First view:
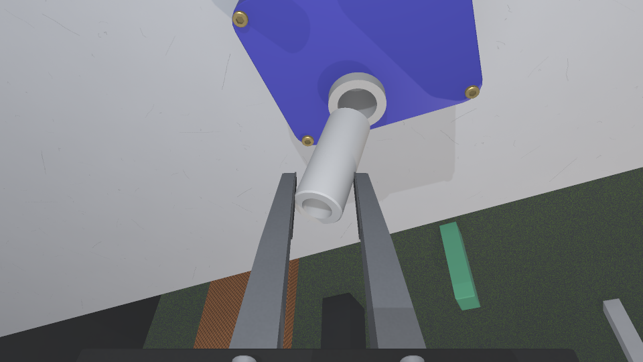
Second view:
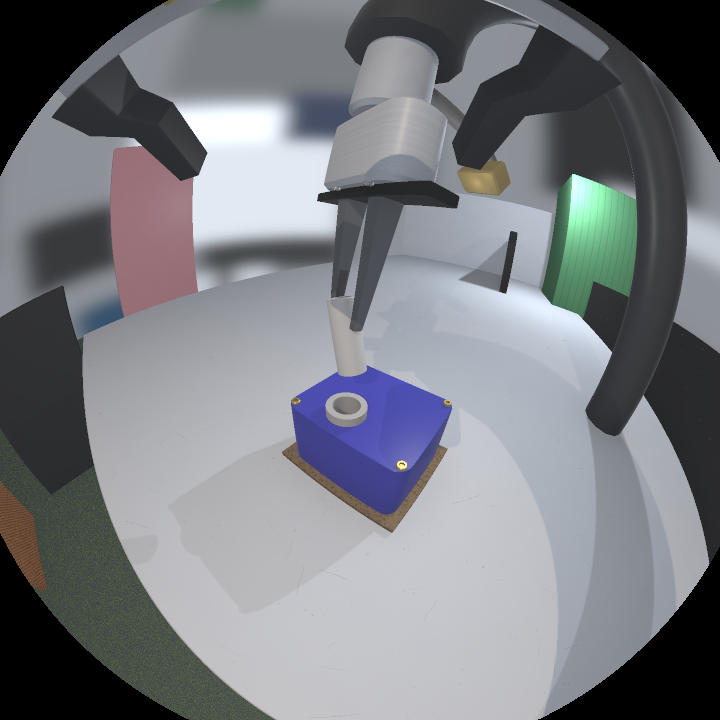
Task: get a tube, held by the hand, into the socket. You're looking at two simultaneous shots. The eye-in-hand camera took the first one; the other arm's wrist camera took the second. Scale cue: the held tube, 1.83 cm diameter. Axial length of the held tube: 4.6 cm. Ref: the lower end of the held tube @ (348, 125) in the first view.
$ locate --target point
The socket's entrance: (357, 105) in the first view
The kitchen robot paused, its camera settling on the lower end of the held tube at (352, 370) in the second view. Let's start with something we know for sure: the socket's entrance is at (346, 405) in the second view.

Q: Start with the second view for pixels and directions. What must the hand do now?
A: Swing the tube's tail end 11° right and 11° closer to the camera, pivoting on its leading end. Shift the tube 2.6 mm left and 6.7 mm closer to the camera. Then guide it straight in.
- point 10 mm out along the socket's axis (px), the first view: (357, 118)
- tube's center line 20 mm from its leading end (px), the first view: (336, 157)
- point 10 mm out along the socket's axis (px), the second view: (347, 393)
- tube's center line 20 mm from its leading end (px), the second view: (347, 339)
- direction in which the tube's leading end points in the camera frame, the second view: [0.12, 0.94, 0.30]
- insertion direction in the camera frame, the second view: [-0.07, 0.88, 0.48]
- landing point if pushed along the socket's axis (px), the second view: (350, 398)
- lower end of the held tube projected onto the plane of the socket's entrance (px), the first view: (348, 95)
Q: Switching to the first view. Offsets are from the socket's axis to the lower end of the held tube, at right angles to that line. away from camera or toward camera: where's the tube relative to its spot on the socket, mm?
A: toward camera, 6.0 mm
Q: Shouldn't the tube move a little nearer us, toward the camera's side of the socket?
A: No
